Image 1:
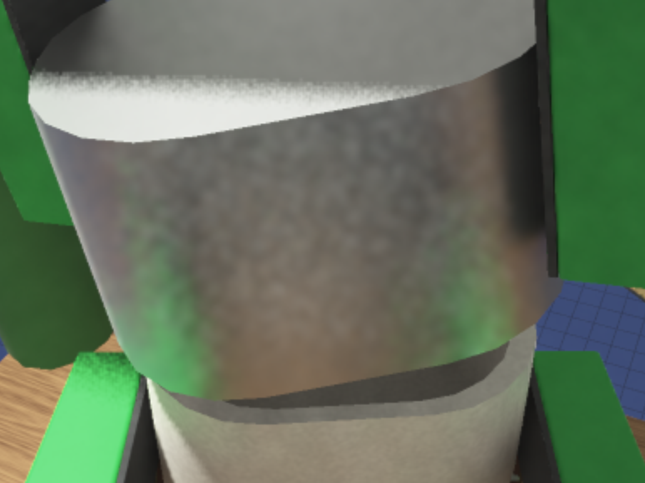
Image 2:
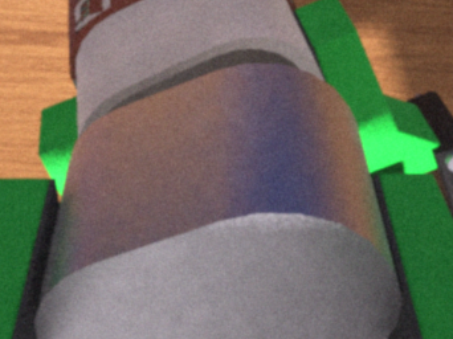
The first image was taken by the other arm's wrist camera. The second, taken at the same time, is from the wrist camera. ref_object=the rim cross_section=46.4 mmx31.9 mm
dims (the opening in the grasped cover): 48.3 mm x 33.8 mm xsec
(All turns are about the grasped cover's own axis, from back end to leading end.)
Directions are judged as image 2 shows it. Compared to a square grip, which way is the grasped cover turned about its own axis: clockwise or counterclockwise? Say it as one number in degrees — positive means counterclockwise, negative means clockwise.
+25.1

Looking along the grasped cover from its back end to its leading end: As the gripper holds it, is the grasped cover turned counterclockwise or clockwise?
Counterclockwise

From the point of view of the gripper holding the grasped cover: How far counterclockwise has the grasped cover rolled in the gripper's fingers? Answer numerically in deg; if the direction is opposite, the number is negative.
+25.1

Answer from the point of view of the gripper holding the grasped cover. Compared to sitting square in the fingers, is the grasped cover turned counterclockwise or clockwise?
Counterclockwise
